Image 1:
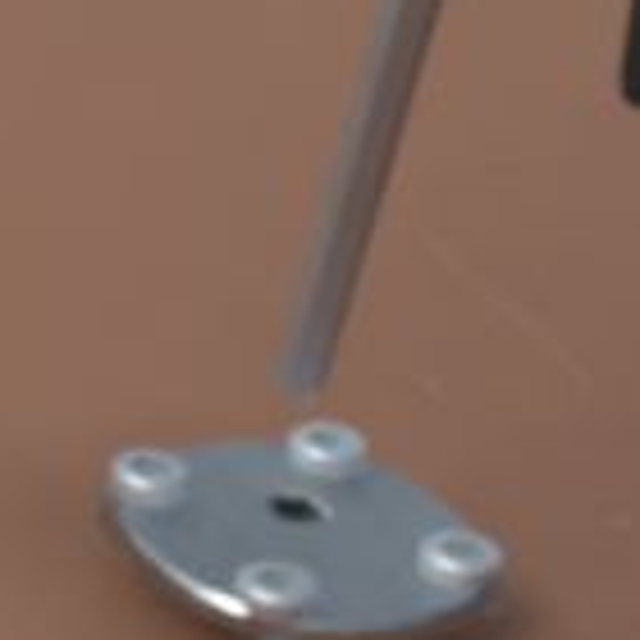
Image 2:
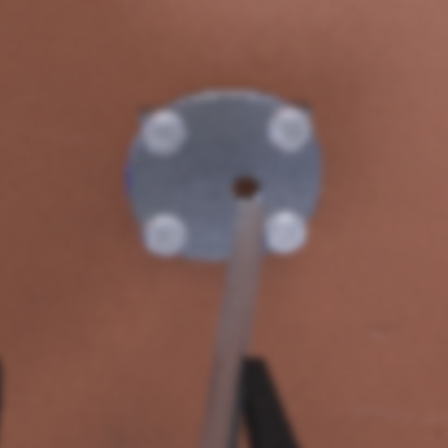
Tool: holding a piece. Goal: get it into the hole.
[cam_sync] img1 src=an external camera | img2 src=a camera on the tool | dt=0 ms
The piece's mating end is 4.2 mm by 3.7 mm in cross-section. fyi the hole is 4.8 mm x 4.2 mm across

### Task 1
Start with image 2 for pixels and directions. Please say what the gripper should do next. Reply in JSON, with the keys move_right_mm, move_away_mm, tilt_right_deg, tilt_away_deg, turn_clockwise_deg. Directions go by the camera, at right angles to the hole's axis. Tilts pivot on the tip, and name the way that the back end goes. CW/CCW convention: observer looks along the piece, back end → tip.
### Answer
{"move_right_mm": -0.2, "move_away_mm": 2.2, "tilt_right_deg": 9, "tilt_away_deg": 1, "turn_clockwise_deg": -2}
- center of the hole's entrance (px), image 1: (296, 506)
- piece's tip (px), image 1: (296, 386)
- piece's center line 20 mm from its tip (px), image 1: (361, 171)
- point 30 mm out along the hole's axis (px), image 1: (356, 162)
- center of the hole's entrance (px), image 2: (246, 190)
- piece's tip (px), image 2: (251, 211)
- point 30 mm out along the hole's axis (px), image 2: (265, 293)
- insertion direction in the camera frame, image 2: [0.00, -0.52, 0.85]
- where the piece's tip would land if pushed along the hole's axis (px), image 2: (245, 177)
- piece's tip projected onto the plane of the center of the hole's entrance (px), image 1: (275, 511)

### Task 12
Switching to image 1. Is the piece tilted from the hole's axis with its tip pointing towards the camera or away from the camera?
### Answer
away
